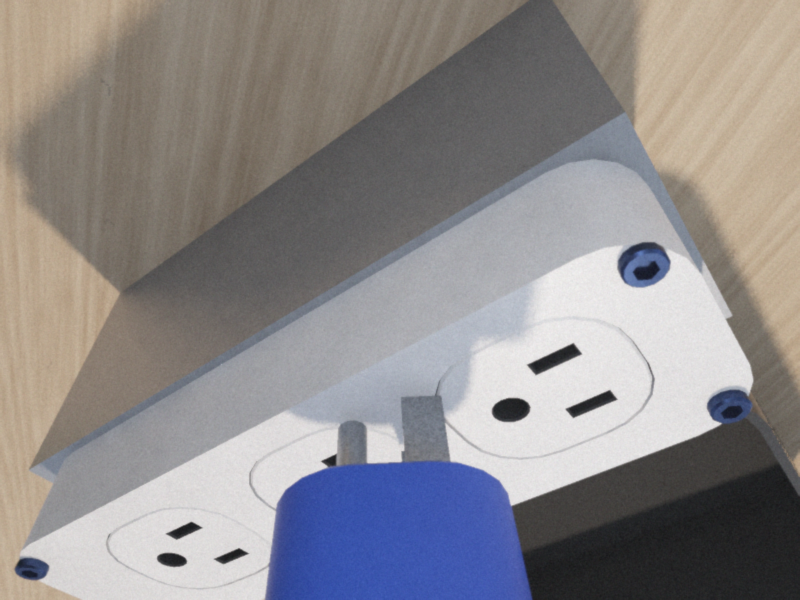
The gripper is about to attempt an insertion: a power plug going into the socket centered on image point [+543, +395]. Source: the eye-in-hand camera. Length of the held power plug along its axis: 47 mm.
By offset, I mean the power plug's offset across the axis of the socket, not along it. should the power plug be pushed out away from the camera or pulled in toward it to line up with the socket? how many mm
pulled in toward the camera, 3.0 mm
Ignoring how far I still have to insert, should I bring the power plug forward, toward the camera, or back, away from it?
I should bring it forward.
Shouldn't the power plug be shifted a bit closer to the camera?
Yes
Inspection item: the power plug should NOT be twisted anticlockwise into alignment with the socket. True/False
False
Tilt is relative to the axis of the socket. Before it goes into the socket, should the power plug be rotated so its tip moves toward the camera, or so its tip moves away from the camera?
It should be rotated so its tip moves toward the camera.
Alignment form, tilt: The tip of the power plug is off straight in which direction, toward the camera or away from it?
The tip is off straight by 4° away from the camera.
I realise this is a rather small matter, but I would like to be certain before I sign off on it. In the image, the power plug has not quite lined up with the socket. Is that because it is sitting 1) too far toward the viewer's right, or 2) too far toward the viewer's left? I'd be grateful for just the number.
2
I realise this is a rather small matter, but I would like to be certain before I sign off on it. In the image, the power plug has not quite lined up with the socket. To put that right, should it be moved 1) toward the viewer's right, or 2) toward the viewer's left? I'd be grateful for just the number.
1
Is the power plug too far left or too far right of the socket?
left
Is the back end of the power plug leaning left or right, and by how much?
Right, 3°
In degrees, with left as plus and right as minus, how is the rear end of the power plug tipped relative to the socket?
-3°
